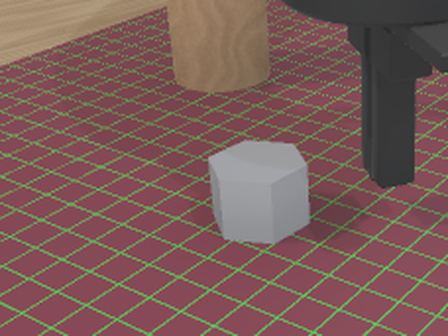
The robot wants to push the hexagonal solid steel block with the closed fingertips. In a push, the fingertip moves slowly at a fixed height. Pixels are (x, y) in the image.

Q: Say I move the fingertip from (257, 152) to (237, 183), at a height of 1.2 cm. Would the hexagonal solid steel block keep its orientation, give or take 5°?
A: No.

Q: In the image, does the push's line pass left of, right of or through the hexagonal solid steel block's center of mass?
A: Left of it
